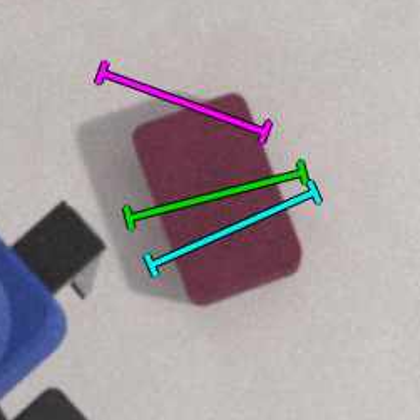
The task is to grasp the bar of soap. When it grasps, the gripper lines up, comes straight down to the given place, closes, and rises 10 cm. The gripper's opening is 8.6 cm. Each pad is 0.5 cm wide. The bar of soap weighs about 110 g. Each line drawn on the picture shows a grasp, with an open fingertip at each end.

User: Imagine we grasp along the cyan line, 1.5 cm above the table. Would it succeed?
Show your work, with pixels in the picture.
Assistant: Open fingertips: (151, 265) and (314, 192)
Way in: clear.
The fingers overlap it by 1.1 cm from their tips.
Width at the pads: 5.8 cm
Once gripped, the pads press on it head-on.
Weight: about 110 g
Center of mass: (217, 200), 1.6 cm horizontally from the middle of where it's gripped
The pads can hold that.
Answer: Yes.
